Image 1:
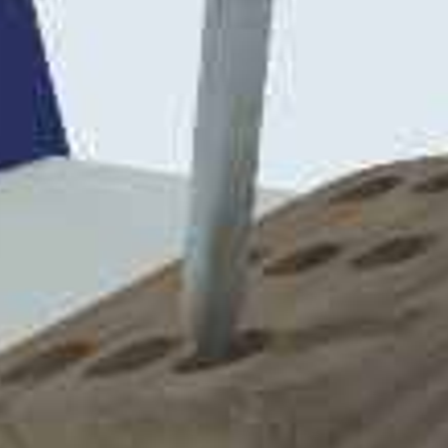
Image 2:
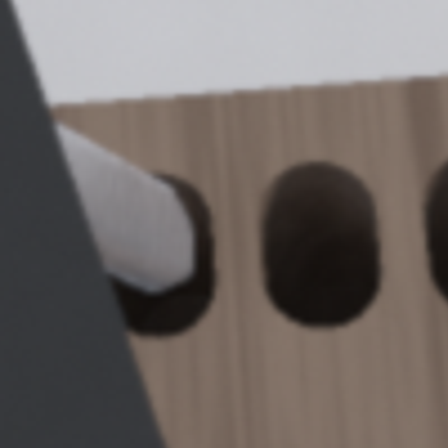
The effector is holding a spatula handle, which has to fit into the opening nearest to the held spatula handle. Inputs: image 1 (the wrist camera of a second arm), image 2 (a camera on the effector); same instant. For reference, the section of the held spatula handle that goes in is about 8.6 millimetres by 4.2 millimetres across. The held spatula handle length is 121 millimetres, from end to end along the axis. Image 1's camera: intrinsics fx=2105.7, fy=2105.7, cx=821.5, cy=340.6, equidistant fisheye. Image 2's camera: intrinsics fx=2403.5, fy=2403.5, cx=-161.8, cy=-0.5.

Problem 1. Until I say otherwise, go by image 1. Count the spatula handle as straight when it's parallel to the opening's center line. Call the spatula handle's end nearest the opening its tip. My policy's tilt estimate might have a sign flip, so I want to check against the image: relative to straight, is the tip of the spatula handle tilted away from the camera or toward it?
The tip is tilted away from the camera.
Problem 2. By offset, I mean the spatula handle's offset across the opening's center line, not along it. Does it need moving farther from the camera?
No.
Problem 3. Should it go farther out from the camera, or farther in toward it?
Farther in toward the camera, 1 mm.
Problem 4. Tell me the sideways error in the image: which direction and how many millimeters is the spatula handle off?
Left, 1 mm
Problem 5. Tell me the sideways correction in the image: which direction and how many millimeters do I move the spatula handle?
Right, 1 mm
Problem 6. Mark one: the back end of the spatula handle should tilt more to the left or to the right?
left
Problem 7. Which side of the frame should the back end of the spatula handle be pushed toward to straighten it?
Left
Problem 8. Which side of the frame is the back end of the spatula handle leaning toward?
Right
